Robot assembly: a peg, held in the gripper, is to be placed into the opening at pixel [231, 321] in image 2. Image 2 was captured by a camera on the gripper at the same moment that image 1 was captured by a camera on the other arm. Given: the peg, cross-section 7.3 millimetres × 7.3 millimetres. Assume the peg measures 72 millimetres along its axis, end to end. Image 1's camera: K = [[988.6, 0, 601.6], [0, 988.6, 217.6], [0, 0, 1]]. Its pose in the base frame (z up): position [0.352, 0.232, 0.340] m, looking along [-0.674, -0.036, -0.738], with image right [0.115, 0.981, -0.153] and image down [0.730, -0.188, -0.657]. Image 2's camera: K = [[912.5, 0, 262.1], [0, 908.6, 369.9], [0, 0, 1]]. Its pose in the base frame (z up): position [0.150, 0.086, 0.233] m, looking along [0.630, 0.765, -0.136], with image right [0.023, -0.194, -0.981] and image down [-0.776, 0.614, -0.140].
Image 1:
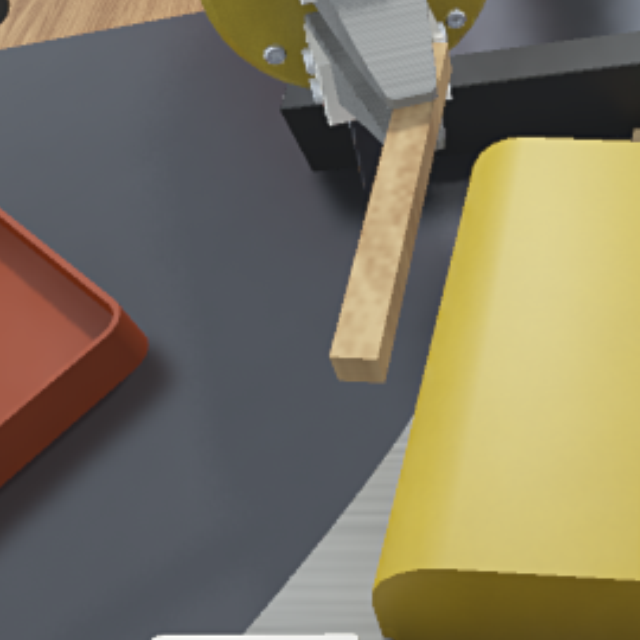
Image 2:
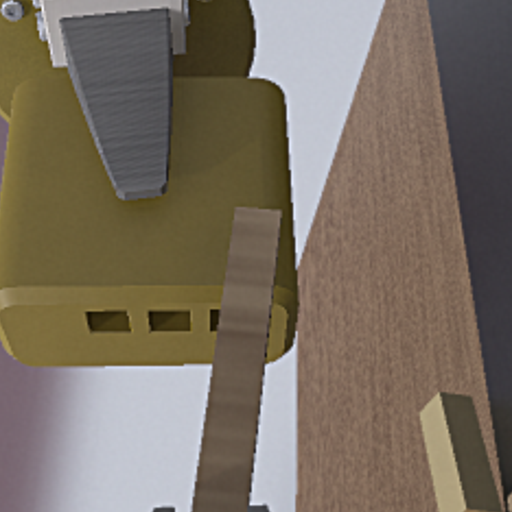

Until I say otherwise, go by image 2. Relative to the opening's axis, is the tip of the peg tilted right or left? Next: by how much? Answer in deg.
right, 8°

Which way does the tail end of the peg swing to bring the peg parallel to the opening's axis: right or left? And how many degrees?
right, 8°

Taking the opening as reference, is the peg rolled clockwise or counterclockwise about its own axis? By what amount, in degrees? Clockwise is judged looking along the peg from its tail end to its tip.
counterclockwise, 1°

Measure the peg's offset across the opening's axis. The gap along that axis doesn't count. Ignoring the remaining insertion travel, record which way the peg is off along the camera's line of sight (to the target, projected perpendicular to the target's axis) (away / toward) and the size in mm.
Toward, 31 mm

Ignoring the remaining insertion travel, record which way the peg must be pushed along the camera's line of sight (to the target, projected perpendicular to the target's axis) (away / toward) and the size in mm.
Away, 31 mm

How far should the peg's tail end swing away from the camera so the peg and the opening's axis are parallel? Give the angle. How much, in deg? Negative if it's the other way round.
1

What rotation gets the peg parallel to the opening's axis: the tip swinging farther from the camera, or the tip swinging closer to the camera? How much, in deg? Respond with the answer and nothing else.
closer, 1°

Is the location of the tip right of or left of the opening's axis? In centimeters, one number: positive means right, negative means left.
0.5

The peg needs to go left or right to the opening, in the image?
Left

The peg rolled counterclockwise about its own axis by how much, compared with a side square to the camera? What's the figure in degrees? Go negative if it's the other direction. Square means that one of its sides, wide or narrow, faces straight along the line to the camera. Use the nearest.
4

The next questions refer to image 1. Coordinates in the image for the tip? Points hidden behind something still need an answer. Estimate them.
(357, 370)

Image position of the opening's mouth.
(556, 367)

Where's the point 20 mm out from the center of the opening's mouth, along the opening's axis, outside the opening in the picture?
(567, 271)

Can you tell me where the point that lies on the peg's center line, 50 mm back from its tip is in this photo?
(412, 136)

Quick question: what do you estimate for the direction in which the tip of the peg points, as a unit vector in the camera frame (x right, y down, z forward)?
[-0.05, 0.78, -0.63]

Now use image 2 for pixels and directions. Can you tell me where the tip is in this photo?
(258, 223)

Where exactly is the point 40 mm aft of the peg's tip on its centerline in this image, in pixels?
(229, 445)

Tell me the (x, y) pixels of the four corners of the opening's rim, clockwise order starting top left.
(210, 310), (252, 310), (251, 331), (211, 331)

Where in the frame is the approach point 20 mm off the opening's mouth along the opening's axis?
(233, 414)

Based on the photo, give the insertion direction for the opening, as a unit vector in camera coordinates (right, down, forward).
[-0.04, -0.88, 0.48]

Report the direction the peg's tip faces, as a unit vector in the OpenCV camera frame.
[0.10, -0.86, 0.49]

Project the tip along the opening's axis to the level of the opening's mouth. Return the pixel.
(257, 219)

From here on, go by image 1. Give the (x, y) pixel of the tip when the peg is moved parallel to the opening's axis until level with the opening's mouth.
(356, 373)
